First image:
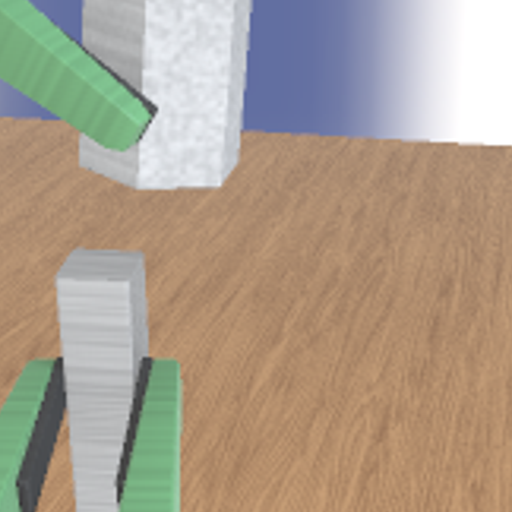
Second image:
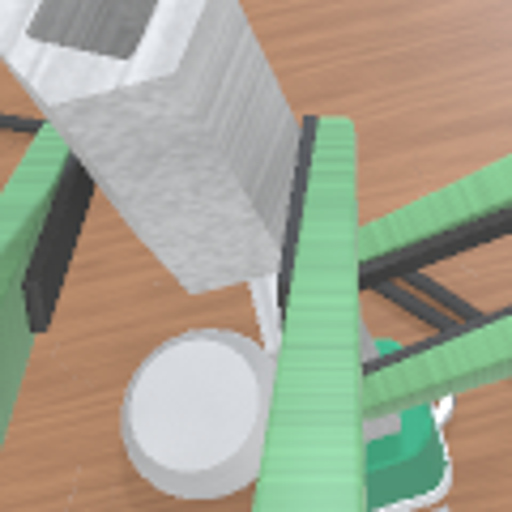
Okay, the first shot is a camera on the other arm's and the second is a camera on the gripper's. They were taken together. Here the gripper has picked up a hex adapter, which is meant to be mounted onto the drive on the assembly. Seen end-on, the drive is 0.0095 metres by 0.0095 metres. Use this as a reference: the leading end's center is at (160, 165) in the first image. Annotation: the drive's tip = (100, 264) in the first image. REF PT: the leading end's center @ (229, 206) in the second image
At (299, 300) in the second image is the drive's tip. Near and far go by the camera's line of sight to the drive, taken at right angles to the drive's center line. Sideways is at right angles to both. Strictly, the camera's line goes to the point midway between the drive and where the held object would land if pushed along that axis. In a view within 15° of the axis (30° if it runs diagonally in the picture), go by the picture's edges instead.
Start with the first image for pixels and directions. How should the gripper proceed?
Tilt the hex adapter's tail end 5° left, pivoting on its leading end. Roll it 34° counterclockwise, as seen from its tail end. Shift the hex adapter 8 mm left and 1 mm to the near side. Then slide it straight on.
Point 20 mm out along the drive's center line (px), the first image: (89, 112)
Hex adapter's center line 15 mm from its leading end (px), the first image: (166, 46)
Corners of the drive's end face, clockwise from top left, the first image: (73, 248), (144, 251), (128, 281), (53, 277)
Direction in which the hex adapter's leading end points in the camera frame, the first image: [-0.10, 0.90, 0.42]
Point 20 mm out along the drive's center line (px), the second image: (263, 239)
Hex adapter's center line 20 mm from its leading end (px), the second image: (172, 115)
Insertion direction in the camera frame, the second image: [0.08, 0.42, 0.91]
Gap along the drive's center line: 12 mm
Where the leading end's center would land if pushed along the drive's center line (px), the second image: (252, 245)
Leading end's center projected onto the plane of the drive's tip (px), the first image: (164, 256)
